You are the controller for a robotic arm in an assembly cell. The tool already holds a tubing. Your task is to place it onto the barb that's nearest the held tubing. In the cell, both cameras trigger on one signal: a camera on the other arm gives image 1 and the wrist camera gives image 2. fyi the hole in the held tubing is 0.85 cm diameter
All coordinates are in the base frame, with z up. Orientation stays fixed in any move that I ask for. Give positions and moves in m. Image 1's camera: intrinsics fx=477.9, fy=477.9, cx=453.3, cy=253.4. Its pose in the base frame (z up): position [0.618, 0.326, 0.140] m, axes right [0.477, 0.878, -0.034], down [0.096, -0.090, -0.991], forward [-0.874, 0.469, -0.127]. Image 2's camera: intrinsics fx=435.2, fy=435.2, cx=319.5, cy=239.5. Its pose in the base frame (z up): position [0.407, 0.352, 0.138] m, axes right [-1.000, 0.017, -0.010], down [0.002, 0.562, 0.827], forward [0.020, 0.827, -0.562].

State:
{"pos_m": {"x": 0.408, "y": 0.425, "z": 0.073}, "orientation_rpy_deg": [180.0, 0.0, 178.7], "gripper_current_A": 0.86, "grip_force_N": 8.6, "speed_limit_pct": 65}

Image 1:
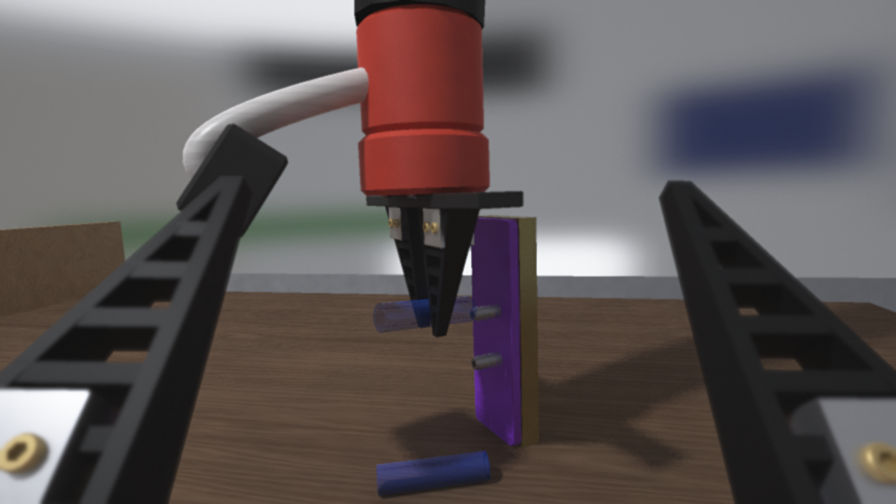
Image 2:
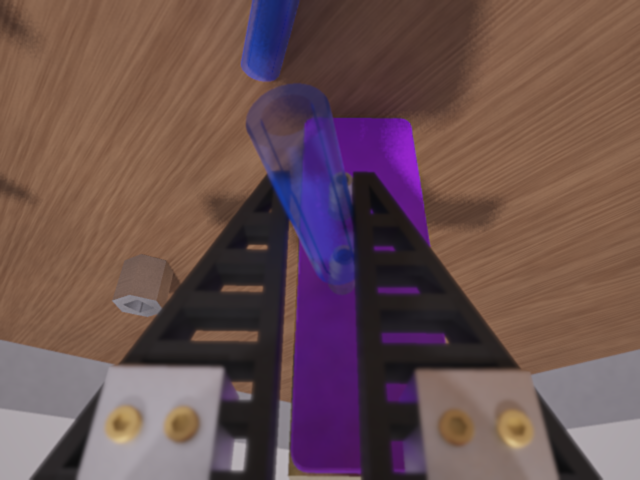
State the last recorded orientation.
[180.0, 0.0, 178.7]

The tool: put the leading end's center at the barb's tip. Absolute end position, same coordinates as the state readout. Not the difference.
{"x": 0.406, "y": 0.428, "z": 0.069}
